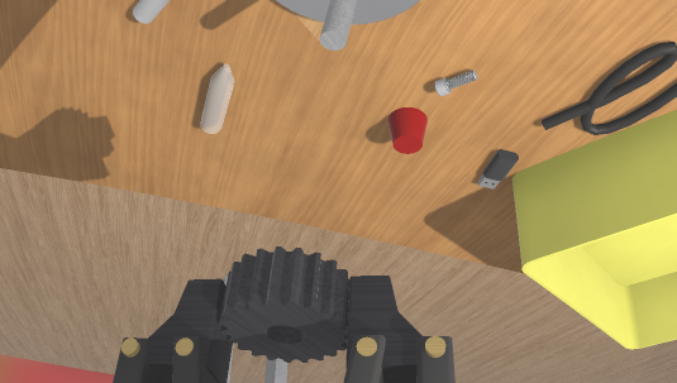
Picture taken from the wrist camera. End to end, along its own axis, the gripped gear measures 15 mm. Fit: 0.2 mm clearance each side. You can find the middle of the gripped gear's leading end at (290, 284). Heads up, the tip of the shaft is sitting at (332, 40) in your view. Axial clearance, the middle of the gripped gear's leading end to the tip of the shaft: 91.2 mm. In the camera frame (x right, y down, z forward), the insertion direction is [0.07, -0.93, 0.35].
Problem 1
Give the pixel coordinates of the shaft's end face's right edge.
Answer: (346, 43)
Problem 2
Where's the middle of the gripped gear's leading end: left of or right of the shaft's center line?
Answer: Right
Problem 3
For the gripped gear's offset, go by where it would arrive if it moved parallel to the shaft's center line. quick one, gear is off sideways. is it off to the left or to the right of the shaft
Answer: to the right
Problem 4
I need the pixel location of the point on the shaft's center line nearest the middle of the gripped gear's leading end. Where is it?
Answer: (280, 283)
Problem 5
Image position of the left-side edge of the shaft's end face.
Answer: (319, 38)
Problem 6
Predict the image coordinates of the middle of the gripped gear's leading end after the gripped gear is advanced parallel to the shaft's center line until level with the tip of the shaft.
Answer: (340, 41)
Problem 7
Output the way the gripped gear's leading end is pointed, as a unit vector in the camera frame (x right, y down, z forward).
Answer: [-0.02, -0.86, 0.51]
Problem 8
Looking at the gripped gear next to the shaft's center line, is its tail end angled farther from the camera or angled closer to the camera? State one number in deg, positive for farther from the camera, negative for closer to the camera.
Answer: -11
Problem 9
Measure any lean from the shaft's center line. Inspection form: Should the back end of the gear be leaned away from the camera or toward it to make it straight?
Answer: The back end should be leaned 11° away from the camera.
